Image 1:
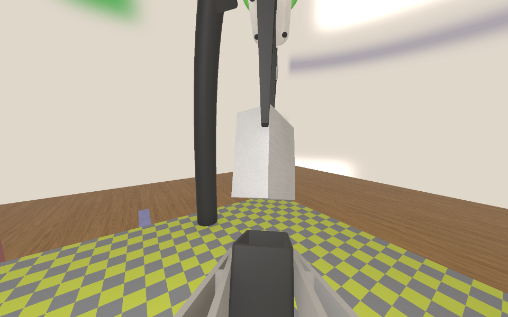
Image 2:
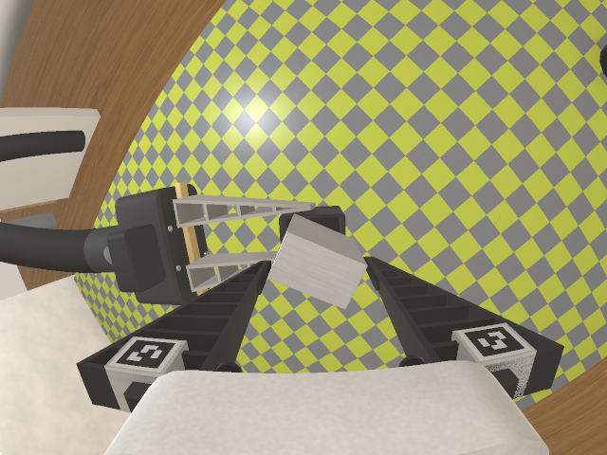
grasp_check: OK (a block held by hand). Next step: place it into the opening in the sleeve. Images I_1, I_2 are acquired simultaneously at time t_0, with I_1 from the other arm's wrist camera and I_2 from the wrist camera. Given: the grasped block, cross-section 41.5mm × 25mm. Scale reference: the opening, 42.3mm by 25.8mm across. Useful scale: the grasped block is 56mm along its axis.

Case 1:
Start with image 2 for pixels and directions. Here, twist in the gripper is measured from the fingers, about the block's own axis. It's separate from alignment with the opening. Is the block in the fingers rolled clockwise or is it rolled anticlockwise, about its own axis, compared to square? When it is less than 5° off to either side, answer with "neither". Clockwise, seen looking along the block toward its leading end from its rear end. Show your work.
Across its leading end, its midline runs from x=286, y=231 to x=345, y=256
Square in the fingers, that would run from x=283, y=245 to x=348, y=242
So it's rolled about 26° clockwise
Final answer: clockwise
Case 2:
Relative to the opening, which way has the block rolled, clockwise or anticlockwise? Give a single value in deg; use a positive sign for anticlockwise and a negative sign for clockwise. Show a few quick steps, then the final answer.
Across its leading end, its midline runs from x=286, y=231 to x=345, y=256
Matched to the opening, that would run from x=283, y=245 to x=348, y=242
So it's rolled about 26° clockwise
Final answer: -26
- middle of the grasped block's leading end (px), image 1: x=266, y=198
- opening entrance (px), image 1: x=264, y=236
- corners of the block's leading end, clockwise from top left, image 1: x=231, y=197, x=267, y=198, x=295, y=200, x=265, y=199
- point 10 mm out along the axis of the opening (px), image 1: x=265, y=219
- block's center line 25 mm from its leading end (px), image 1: x=266, y=162
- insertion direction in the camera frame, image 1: [-0.04, 0.97, -0.24]
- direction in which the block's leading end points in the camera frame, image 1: [-0.04, 0.97, -0.24]
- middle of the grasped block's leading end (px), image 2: x=316, y=243
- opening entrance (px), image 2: x=312, y=236
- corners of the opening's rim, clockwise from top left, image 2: x=281, y=219, x=342, y=217, x=343, y=252, x=284, y=254
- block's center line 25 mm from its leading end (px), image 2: x=316, y=254
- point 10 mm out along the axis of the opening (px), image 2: x=312, y=239
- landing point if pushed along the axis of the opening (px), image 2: x=316, y=236
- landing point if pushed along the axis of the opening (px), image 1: x=265, y=236
